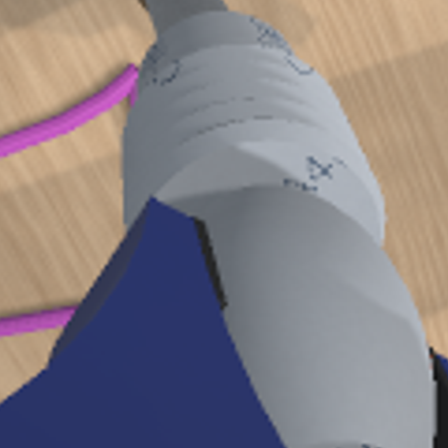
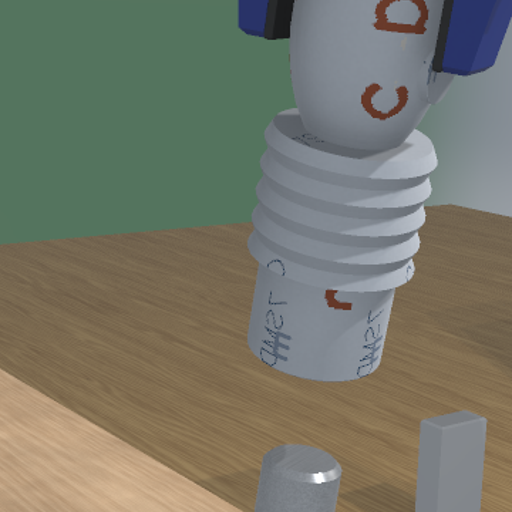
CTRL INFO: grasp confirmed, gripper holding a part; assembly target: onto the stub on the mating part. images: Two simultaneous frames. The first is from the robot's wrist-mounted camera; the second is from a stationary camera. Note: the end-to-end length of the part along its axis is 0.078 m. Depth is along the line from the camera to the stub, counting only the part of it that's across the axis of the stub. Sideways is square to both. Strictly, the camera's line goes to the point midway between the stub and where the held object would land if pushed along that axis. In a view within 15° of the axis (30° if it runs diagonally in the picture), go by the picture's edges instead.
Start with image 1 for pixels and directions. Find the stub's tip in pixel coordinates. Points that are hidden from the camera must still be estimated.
(208, 57)
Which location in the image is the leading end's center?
(219, 87)
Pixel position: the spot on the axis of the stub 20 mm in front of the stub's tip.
(225, 93)
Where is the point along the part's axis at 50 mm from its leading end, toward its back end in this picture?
(271, 298)
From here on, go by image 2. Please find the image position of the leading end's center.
(313, 348)
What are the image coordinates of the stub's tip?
(303, 458)
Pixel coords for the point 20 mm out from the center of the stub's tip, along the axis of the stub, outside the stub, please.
(320, 357)
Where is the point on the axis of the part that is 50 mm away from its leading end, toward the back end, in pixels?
(362, 84)
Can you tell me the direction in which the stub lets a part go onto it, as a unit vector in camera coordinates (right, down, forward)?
[-0.15, 0.95, 0.26]
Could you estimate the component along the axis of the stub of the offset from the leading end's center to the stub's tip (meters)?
0.0211 m
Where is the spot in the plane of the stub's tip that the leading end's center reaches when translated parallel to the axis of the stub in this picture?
(296, 455)
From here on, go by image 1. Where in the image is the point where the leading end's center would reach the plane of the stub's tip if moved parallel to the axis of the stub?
(202, 50)
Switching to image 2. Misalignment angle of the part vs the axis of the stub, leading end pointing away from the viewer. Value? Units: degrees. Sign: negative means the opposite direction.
+7.9
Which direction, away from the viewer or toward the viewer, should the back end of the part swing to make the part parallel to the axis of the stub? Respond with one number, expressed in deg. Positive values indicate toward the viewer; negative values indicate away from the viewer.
-7.9
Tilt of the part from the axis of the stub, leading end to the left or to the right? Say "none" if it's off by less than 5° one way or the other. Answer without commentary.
none
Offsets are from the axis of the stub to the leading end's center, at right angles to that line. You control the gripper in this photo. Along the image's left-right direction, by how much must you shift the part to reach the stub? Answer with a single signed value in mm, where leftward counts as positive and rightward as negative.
-1.4 mm
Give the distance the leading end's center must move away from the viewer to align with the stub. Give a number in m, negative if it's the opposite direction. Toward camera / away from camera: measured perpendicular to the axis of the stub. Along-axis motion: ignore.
-0.0010
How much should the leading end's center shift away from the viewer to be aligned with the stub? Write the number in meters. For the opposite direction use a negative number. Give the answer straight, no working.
-0.0010
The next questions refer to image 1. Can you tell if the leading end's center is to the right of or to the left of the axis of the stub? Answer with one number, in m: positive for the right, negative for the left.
-0.0005
